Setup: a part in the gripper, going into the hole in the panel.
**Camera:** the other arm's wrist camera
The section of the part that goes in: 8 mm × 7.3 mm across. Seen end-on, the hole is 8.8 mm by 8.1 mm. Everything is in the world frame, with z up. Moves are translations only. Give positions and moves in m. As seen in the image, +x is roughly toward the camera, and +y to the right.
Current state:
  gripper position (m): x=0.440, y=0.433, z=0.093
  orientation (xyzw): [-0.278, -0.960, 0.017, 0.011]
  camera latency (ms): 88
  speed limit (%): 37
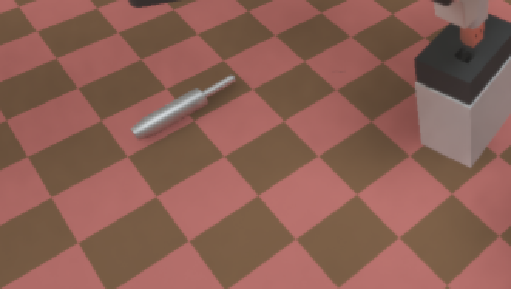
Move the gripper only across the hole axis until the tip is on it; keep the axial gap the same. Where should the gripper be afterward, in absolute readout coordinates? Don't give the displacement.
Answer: x=0.439, y=0.431, z=0.093
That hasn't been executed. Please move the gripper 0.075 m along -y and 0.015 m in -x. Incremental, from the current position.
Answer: x=-0.015, y=-0.075, z=0.000
